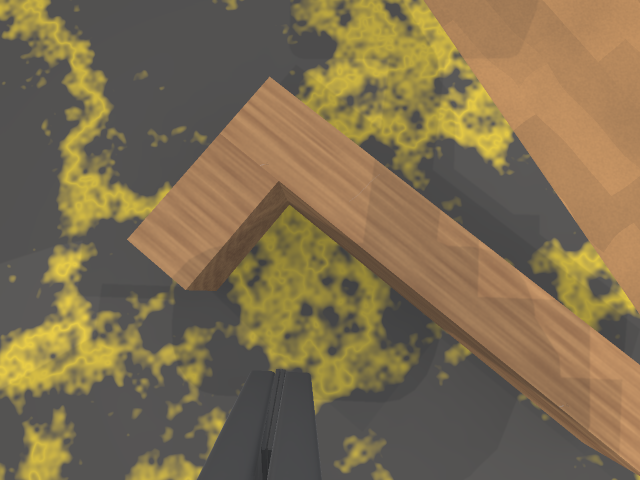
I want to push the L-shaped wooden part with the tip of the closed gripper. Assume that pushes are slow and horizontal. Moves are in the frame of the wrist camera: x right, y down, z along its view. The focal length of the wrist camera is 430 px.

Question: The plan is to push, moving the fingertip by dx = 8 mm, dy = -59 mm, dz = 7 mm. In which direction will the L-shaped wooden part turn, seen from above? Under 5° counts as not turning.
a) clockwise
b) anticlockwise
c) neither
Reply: a
